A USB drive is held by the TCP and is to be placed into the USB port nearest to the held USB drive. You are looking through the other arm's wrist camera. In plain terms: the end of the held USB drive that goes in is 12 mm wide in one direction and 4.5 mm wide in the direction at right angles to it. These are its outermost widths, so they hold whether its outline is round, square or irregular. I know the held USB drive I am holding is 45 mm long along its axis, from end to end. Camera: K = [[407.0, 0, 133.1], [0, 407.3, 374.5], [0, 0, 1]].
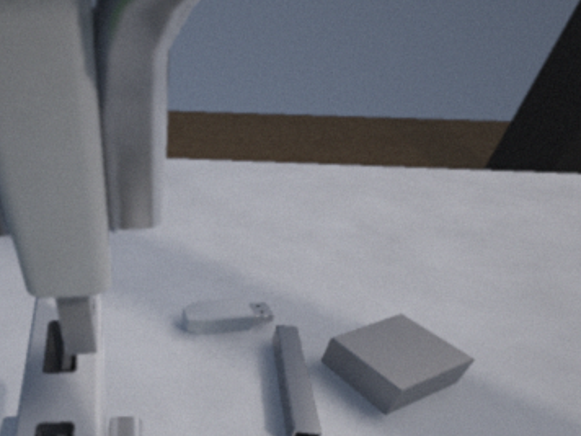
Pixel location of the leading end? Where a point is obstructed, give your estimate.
(83, 327)

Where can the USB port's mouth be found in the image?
(61, 345)

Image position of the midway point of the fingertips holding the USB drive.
(67, 212)

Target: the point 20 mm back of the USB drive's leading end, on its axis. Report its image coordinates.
(62, 198)

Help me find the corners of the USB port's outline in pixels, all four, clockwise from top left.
(50, 322), (77, 321), (74, 370), (44, 372)

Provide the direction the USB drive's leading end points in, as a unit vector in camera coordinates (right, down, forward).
[0.03, 0.66, 0.75]

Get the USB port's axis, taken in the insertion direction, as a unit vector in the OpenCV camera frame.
[0.00, 0.66, 0.75]

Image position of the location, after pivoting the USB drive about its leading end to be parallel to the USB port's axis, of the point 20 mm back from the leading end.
(67, 198)

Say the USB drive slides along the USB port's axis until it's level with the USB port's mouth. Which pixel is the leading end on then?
(87, 360)

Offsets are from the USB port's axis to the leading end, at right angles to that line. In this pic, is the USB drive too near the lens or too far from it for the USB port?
Too near

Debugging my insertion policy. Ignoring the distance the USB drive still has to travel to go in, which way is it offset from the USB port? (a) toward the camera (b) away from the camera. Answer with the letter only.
a

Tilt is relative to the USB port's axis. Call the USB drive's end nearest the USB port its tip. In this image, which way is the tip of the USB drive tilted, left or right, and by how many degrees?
Right, 1.8 degrees

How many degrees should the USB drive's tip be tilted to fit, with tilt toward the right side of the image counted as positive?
-1.8°

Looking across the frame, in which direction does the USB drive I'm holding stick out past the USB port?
To the right.

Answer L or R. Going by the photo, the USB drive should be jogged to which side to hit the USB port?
L

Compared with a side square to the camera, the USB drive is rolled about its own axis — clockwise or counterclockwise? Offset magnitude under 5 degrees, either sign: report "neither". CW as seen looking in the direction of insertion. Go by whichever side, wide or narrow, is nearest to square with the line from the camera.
clockwise
